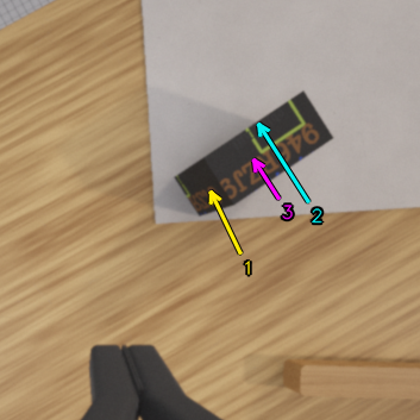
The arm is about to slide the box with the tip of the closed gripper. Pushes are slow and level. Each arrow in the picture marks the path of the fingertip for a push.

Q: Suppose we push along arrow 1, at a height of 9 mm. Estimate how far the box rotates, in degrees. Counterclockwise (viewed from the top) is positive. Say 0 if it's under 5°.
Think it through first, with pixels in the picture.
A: The push goes from (240, 252) to (211, 192).
In the picture, it goes mostly up.
The center of mass is at (246, 159). Projected to the push's height, it's at (233, 166).
The push's line passes left of the center of mass.
Pushing up, left of the center of mass, turns it clockwise.
Answer: -20
